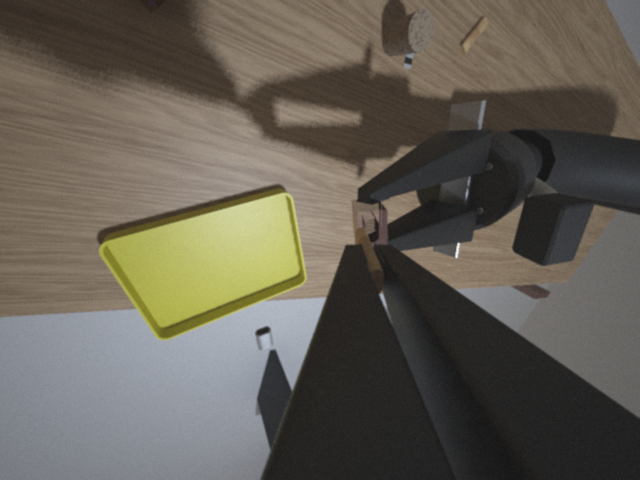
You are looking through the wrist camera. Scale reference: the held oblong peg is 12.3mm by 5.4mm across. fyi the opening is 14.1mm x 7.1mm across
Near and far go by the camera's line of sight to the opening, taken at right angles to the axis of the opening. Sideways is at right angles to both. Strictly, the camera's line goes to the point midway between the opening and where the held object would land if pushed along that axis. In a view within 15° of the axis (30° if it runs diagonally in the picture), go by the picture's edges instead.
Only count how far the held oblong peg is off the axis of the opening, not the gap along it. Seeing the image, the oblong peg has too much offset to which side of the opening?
The left
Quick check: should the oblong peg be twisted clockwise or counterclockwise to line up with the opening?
counterclockwise
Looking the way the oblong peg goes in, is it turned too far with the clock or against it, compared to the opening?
With it
